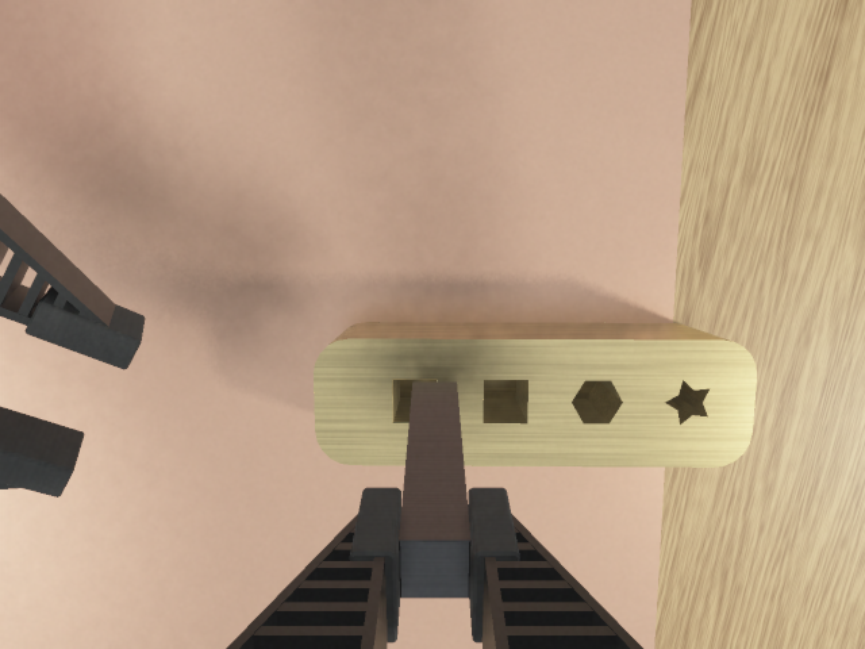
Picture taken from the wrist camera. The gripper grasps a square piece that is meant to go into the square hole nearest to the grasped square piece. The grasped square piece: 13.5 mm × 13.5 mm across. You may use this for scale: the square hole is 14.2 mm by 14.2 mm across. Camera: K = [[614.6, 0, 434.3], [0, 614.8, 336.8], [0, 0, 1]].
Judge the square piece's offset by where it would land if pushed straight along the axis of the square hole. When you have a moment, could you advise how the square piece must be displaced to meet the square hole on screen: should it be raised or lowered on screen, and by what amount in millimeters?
Lowered, 3.2 mm
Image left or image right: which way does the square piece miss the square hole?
Image right
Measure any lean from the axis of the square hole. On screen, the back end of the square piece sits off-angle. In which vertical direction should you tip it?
Up
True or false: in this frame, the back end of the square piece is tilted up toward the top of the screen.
False
